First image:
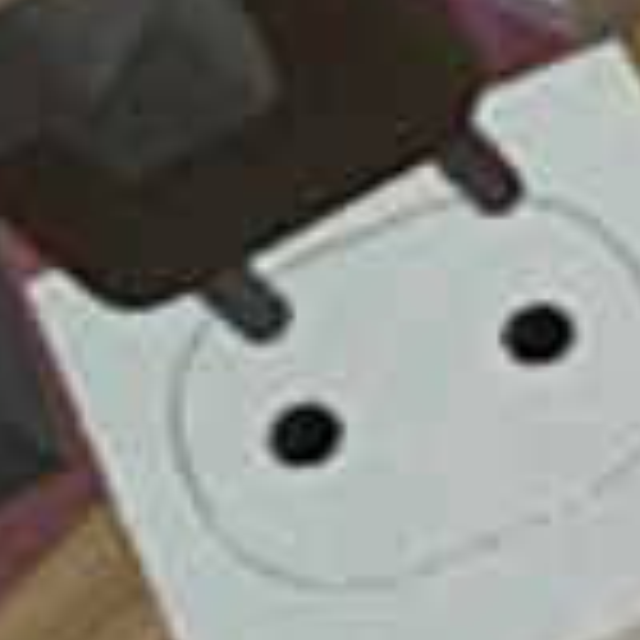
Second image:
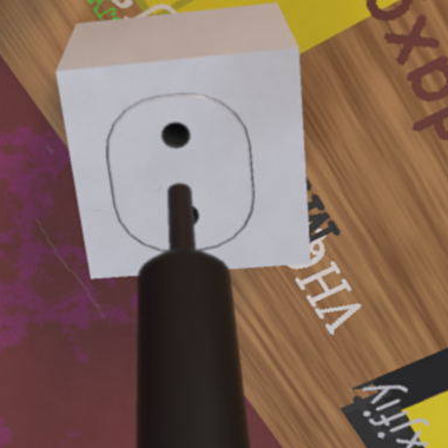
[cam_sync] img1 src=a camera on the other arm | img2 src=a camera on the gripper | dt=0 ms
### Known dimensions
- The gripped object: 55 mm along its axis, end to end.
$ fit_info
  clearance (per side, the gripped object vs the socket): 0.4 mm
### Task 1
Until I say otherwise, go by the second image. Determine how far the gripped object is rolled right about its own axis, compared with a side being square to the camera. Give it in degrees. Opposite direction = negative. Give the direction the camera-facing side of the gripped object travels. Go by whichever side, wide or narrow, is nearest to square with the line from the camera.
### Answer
0
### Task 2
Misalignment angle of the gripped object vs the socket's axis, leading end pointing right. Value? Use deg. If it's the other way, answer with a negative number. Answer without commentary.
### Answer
-2
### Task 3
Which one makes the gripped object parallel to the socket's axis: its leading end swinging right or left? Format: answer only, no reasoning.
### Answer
right
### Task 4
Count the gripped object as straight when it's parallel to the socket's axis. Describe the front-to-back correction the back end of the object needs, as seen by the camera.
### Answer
Leaning toward the camera
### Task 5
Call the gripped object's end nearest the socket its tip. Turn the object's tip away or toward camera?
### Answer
away
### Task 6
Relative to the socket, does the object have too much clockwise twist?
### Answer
Yes.
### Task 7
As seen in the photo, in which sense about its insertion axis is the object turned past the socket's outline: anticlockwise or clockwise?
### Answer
clockwise
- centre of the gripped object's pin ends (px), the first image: (384, 258)
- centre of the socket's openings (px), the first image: (423, 384)
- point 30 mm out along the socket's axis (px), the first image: (364, 160)
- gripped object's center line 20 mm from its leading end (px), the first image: (263, 138)
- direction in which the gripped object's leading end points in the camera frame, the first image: [0.27, 0.44, 0.85]
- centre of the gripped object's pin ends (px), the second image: (180, 225)
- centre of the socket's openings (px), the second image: (180, 176)
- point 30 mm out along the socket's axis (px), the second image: (181, 263)
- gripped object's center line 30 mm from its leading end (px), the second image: (188, 378)
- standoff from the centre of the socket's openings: 18 mm
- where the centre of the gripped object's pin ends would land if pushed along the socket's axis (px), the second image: (180, 177)
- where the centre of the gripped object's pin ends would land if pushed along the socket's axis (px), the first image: (417, 384)
